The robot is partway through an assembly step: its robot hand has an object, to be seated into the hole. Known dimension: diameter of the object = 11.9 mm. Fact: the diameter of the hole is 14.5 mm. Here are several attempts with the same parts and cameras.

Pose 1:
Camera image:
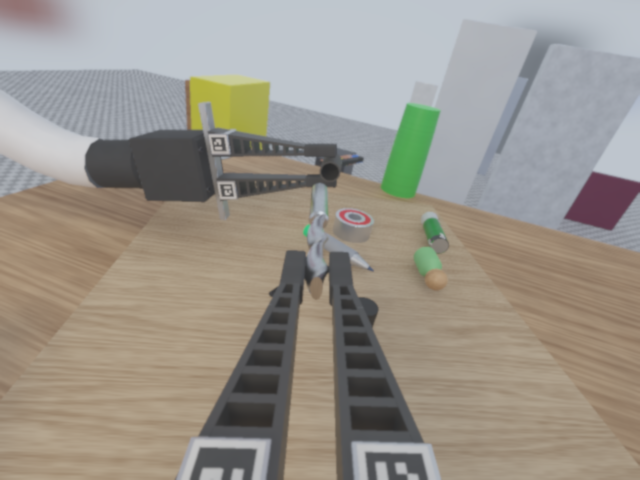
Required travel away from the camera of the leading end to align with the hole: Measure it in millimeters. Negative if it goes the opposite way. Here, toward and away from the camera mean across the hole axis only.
-6.6

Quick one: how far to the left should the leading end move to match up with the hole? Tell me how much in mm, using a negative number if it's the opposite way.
-3.9
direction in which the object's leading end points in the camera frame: [0.01, -0.47, 0.88]

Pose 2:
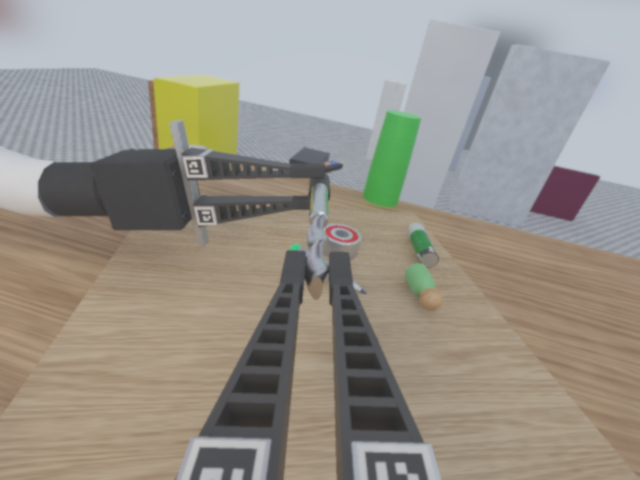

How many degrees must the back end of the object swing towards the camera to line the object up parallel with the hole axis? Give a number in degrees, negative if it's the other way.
0

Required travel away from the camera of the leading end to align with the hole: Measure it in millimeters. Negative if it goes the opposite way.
4.3

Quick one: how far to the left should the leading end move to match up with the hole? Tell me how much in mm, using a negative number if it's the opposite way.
0.1
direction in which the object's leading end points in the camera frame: [0.01, -0.47, 0.88]

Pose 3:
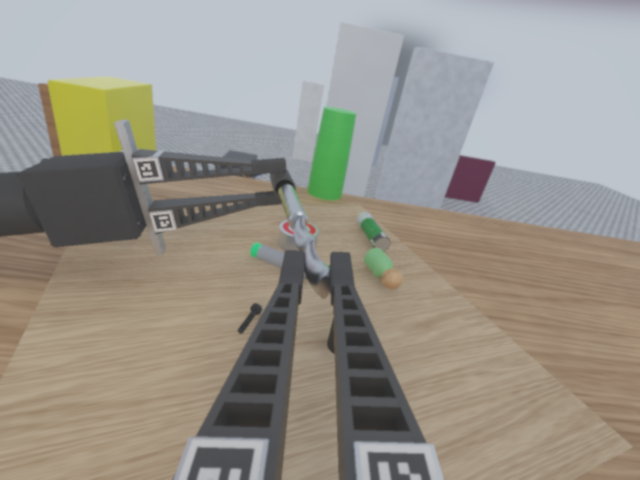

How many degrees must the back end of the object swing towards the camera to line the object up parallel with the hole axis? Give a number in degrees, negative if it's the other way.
0

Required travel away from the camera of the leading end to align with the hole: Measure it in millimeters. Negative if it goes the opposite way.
0.6

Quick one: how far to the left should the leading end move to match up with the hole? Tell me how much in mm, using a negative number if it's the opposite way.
0.3
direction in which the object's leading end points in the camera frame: [-0.22, -0.46, 0.86]

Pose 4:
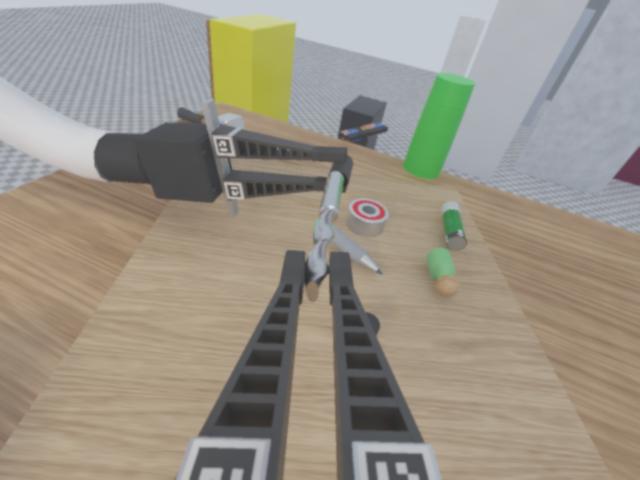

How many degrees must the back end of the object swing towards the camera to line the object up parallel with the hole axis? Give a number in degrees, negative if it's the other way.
-4

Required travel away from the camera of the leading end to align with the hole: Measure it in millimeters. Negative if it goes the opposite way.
7.1

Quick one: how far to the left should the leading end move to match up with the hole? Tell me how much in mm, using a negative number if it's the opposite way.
-2.2
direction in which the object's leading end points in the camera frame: [0.12, -0.55, 0.83]

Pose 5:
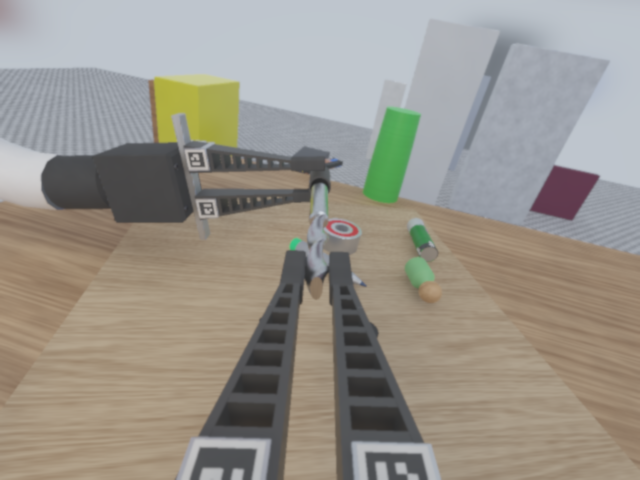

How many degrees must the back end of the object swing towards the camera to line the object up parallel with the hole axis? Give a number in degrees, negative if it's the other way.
0

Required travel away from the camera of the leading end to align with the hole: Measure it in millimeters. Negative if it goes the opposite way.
0.0

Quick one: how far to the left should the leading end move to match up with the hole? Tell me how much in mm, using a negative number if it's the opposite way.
0.0
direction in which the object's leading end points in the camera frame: [0.01, -0.47, 0.88]

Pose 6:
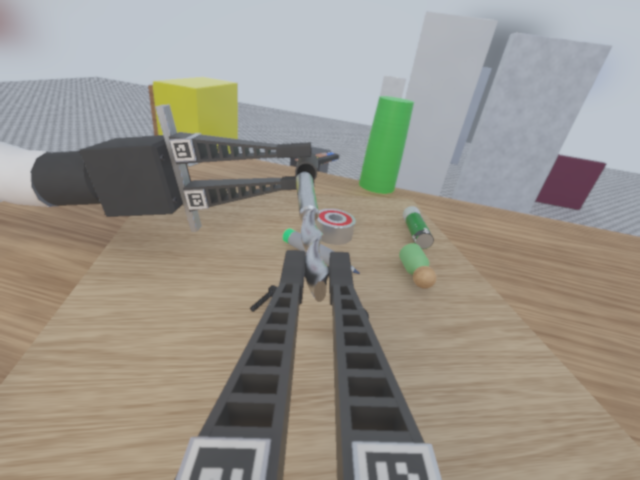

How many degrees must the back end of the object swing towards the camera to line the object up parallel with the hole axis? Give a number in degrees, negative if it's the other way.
4

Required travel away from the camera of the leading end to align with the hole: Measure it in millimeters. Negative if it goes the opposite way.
-1.7

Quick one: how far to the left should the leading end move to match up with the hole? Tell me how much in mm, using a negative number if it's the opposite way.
-0.6
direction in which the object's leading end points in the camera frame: [-0.10, -0.54, 0.83]
